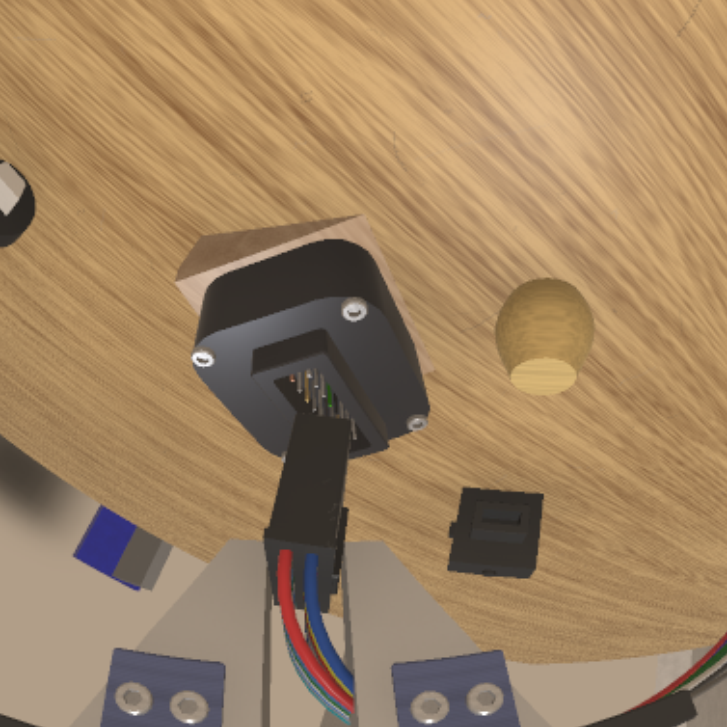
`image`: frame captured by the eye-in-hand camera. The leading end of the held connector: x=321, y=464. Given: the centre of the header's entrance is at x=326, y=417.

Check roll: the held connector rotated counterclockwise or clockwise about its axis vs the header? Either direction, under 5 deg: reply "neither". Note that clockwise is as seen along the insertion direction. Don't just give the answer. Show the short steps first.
Across its leading end, its midline runs from x=296, y=461 to x=347, y=468
Matched to the header, that would run from x=298, y=466 to x=345, y=462
So it's rolled about 25° clockwise
Final answer: Clockwise
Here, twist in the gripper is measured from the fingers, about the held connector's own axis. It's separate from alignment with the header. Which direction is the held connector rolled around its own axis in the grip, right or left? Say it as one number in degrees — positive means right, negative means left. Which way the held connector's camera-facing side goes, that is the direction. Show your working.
Across its leading end, its midline runs from x=296, y=461 to x=347, y=468
Square in the fingers, that would run from x=296, y=461 to x=347, y=468
So it's rolled about 0°
Final answer: 0
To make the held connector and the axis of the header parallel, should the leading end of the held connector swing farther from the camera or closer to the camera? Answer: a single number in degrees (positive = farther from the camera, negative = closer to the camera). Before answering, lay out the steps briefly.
If it were straight, the held connector would be seen about 59° from end-on
It's seen about 58° from end-on
Its tail end leans 59 - 58 = 1° closer to the camera, so its leading end points farther from the camera
Final answer: -1
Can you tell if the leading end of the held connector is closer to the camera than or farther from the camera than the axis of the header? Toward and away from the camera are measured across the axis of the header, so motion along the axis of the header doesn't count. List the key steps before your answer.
Leading end at x=321, y=464, header at x=326, y=417
Gap along the axis ≈ 18.9 mm
Pushed straight in, it lands at x=317, y=398
Its miss has a component of 19.2 px closer to the camera
Scale that way ≈ 2.45 px/mm
Offset = 19.2 / 2.45 = 7.8 mm
Final answer: Closer
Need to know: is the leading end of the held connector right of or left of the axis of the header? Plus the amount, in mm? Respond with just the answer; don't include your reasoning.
1.7 mm left
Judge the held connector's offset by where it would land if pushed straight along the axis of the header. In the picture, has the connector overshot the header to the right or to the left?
It has overshot to the left.
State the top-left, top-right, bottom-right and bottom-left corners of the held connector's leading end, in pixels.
x=295, y=410, x=352, y=418, x=343, y=506, x=297, y=500
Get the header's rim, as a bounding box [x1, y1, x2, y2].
[271, 367, 372, 457]
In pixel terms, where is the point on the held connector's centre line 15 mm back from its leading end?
x=310, y=524
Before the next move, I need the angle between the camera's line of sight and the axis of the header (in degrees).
54
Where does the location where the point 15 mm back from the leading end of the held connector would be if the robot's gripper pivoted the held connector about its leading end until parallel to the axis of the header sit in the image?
x=325, y=526
